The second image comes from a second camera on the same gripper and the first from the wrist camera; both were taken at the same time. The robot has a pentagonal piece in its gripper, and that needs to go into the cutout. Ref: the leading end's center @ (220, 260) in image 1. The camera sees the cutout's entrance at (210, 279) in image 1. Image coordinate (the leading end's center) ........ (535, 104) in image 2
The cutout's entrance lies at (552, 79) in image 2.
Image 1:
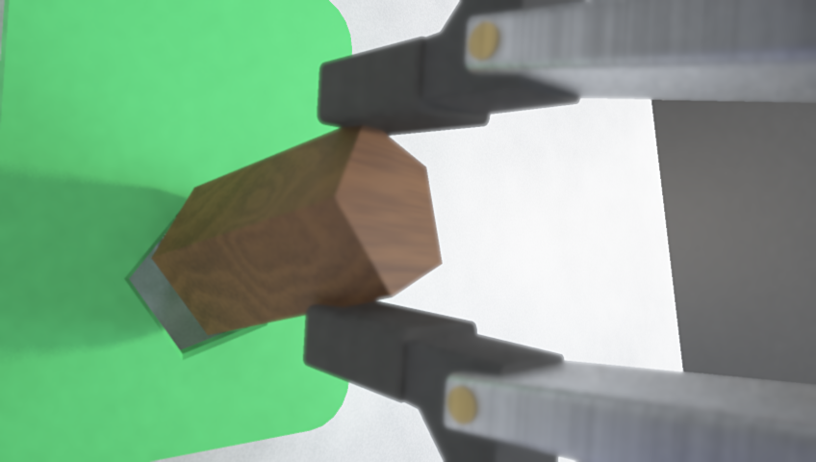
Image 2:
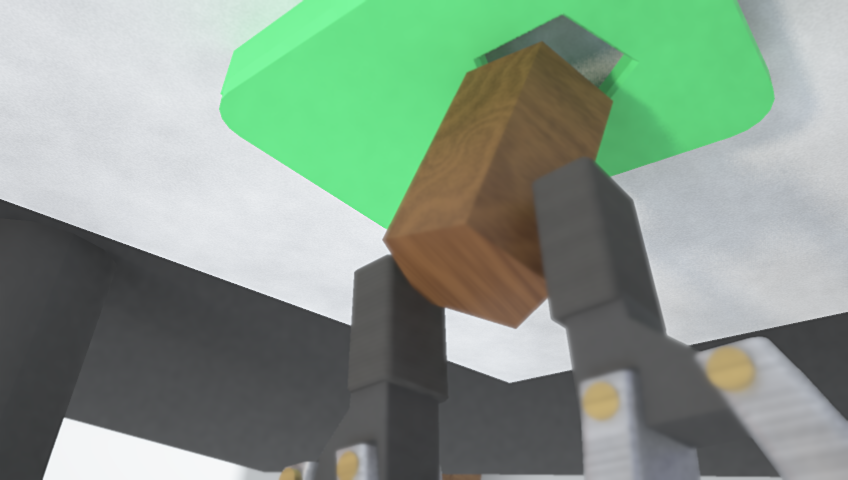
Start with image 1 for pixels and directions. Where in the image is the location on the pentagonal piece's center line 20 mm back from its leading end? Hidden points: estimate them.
(289, 239)
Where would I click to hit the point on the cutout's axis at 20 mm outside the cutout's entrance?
(255, 278)
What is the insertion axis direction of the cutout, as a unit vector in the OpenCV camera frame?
[-0.68, 0.08, 0.73]
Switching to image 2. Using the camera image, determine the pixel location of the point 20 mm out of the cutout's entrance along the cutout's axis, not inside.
(554, 156)
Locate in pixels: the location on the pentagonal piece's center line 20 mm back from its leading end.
(508, 173)
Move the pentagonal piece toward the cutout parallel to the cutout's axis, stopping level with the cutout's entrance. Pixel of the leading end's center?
(535, 87)
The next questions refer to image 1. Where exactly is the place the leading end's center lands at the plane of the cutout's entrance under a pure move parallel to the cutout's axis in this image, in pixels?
(210, 261)
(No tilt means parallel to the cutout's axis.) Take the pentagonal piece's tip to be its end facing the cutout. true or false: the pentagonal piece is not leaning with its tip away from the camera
true
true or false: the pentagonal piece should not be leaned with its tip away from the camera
false
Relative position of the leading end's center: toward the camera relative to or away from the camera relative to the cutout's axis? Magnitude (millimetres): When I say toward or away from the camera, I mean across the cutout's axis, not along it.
0.3 mm away
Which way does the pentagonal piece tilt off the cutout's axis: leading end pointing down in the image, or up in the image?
Down
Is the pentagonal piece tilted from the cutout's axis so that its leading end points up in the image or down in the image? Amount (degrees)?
8.8° down
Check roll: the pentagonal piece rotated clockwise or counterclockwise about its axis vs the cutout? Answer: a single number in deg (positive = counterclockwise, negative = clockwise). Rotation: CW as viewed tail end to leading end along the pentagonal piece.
2.0
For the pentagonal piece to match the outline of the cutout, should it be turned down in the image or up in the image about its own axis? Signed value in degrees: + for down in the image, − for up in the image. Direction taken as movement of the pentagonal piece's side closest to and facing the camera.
-2.0
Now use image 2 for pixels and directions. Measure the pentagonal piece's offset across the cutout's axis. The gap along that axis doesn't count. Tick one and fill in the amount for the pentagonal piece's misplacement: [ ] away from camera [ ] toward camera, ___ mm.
Away from camera, 2.0 mm
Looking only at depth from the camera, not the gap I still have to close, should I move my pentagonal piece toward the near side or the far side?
Toward the near side.
